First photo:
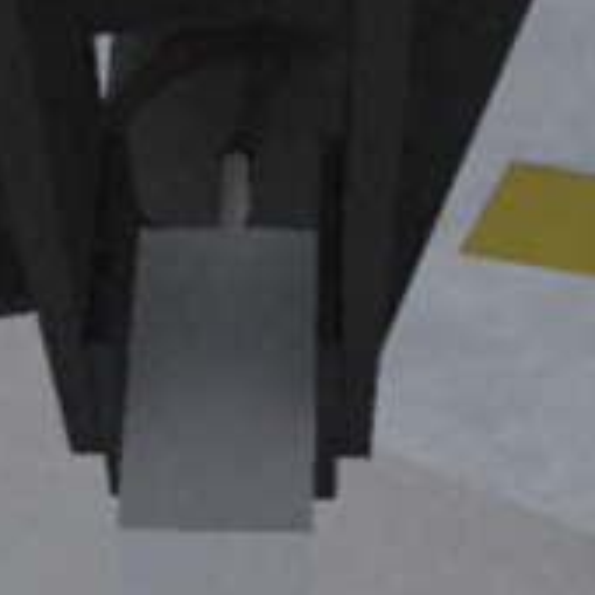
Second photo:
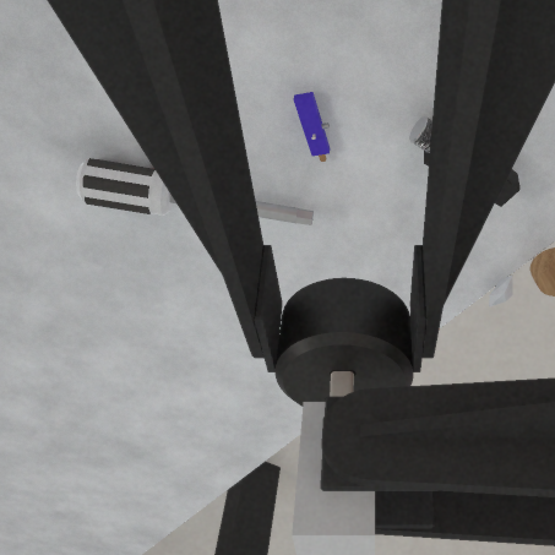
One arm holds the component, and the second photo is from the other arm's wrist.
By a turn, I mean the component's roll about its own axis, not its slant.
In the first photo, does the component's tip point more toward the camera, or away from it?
Away
